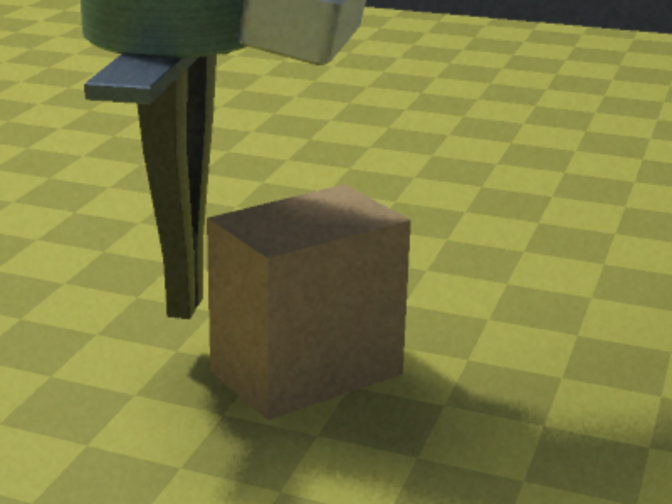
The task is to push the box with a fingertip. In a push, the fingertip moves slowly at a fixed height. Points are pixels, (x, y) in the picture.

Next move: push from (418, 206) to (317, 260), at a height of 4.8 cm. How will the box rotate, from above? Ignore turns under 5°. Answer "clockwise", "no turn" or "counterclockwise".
no turn
